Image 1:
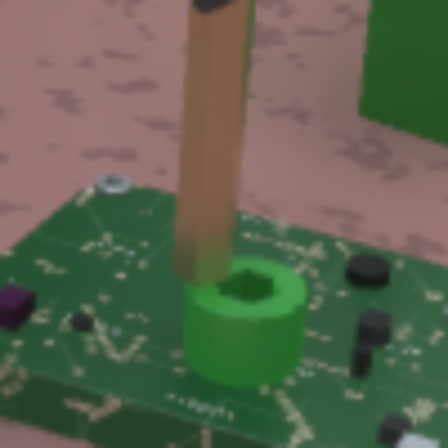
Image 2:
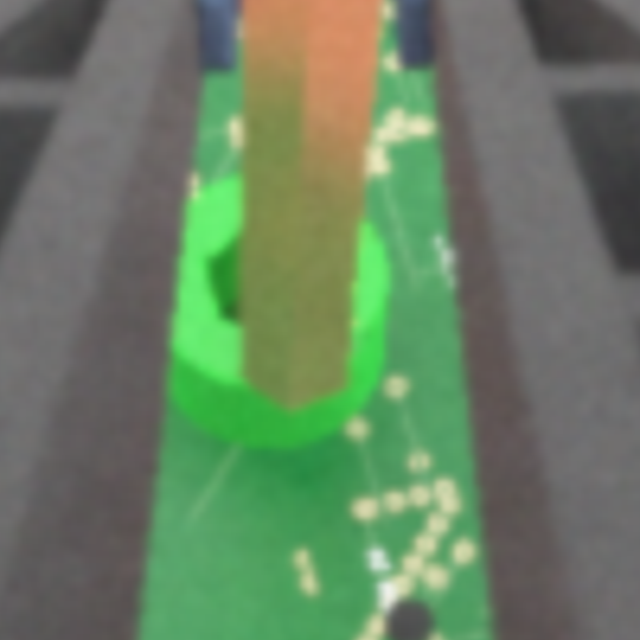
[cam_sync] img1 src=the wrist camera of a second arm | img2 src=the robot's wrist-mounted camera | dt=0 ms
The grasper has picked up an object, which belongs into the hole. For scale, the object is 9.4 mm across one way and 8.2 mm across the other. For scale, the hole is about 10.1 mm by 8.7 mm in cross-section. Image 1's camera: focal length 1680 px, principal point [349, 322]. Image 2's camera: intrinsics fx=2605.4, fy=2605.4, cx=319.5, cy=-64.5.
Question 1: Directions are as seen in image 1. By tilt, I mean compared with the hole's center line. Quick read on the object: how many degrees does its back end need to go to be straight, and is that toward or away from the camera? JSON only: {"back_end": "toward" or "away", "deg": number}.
{"back_end": "away", "deg": 3}
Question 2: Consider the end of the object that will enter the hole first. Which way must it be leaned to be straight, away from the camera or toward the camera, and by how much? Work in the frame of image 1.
Toward the camera, 3°
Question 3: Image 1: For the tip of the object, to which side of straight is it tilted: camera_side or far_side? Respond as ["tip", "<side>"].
["tip", "far_side"]
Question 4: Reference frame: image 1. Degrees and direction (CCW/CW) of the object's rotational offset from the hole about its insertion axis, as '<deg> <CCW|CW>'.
20 CW
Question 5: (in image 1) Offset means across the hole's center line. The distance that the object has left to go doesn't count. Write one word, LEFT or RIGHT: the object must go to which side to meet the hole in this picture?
RIGHT
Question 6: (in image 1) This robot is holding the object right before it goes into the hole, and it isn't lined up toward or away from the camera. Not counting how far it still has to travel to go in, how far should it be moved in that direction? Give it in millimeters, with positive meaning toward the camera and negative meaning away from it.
+2.5 mm
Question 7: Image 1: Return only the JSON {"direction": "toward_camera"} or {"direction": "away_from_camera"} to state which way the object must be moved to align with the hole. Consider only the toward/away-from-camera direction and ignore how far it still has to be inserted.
{"direction": "toward_camera"}
